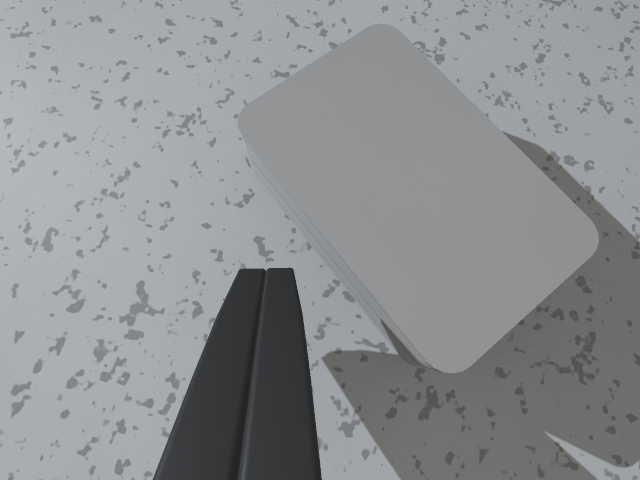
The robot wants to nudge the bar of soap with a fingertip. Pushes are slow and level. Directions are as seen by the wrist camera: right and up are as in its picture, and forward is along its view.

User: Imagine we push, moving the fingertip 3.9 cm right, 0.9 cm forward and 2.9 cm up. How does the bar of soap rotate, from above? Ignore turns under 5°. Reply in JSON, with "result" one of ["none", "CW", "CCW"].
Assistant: {"result": "none"}
